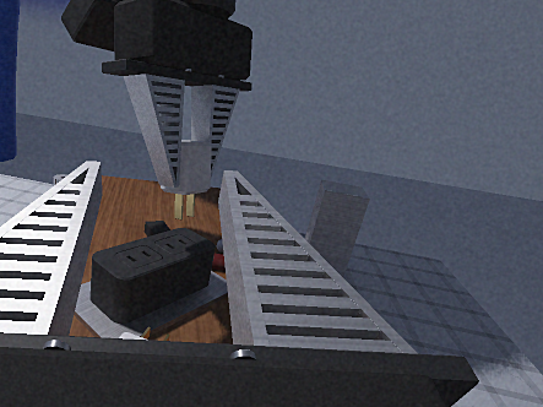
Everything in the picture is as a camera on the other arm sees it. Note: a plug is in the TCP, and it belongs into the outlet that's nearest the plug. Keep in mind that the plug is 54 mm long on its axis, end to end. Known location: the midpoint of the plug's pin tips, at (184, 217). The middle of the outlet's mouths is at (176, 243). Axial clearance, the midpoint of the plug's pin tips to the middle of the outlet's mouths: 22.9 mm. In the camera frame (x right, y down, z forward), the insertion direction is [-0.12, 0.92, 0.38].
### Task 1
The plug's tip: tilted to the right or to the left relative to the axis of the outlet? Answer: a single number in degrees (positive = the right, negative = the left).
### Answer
7
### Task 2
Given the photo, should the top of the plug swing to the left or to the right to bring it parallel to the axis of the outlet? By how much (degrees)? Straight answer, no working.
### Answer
7 degrees right
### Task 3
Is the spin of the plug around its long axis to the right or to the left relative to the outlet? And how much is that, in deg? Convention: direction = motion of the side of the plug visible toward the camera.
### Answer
Can't tell exactly from this view: probably between 18 degrees left and 11 degrees right. A closer look or another angle would help.
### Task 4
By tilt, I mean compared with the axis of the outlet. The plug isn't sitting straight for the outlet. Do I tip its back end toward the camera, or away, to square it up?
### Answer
Toward
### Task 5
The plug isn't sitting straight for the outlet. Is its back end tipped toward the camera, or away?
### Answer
Away
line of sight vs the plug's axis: 77 degrees
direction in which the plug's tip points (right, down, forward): [-0.02, 0.98, 0.21]
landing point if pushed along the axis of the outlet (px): (180, 246)
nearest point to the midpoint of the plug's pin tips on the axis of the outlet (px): (180, 215)
